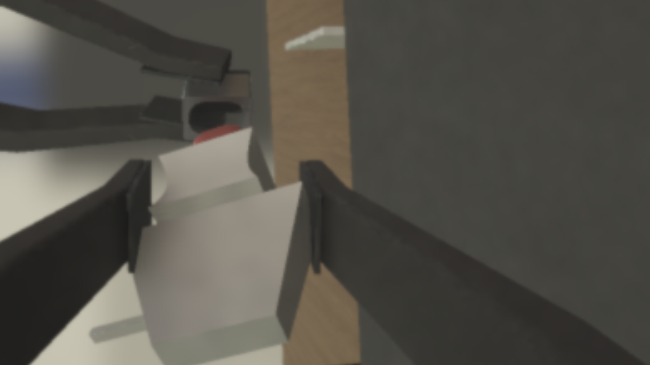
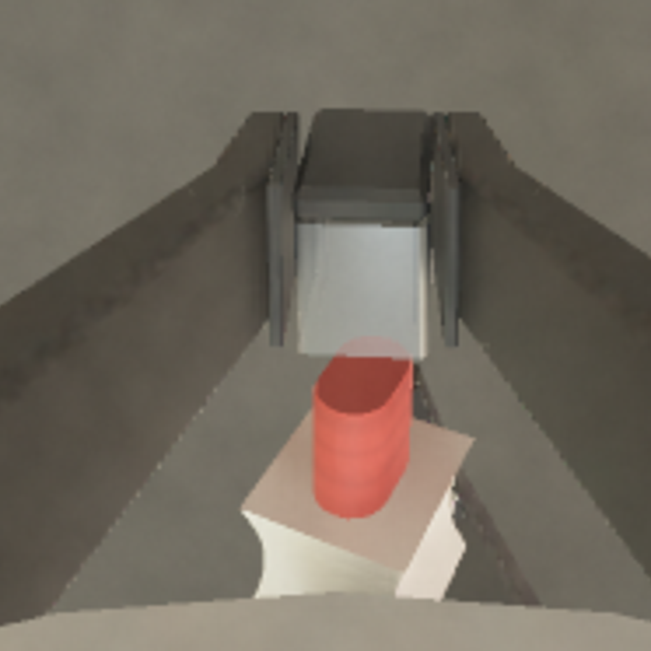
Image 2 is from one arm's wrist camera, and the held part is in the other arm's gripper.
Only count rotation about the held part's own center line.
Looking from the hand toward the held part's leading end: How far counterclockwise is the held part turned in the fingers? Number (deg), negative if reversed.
20
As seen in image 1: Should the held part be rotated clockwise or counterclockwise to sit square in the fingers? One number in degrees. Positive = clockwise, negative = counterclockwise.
20
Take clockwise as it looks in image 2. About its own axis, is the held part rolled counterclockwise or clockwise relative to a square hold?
clockwise
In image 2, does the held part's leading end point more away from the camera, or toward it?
toward
